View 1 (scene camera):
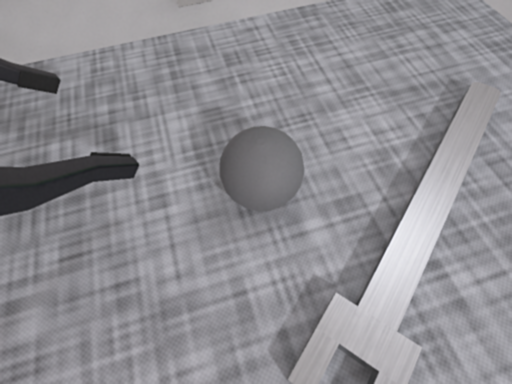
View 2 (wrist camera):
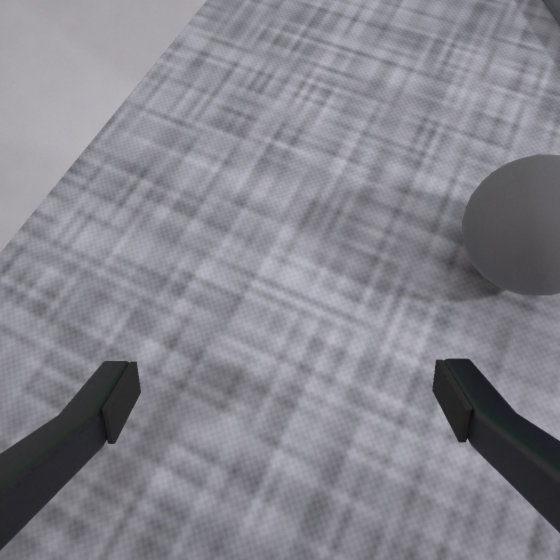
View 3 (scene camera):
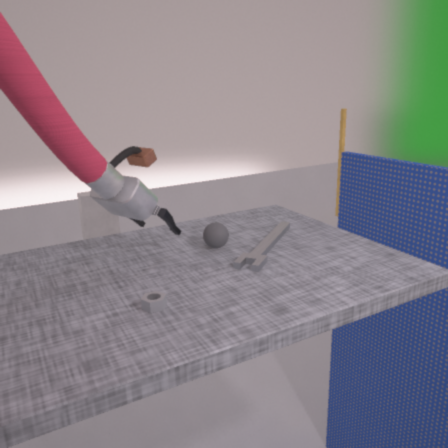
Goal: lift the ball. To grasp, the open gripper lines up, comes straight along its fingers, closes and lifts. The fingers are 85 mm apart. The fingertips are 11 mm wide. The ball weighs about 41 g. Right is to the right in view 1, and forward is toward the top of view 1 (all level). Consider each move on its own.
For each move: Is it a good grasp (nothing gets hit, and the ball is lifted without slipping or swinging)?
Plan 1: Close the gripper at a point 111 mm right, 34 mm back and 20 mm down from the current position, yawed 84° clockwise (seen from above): Yes.
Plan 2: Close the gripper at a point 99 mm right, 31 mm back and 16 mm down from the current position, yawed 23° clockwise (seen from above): Yes.
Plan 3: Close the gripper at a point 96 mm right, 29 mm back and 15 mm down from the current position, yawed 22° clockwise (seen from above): Yes.
